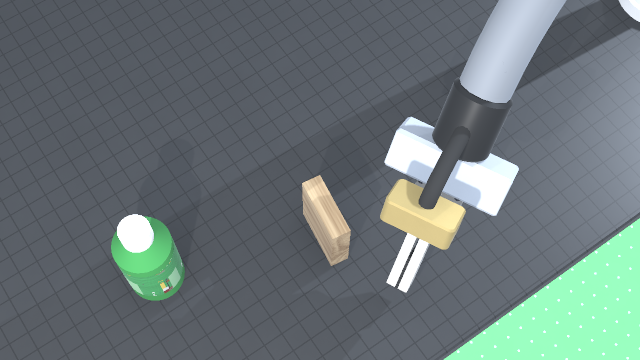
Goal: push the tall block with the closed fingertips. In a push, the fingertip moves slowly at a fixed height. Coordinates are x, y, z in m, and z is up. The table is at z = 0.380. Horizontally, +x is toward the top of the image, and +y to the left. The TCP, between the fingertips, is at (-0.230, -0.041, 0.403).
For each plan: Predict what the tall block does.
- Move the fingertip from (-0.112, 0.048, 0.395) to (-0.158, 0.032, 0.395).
It slides along with almost no turn.
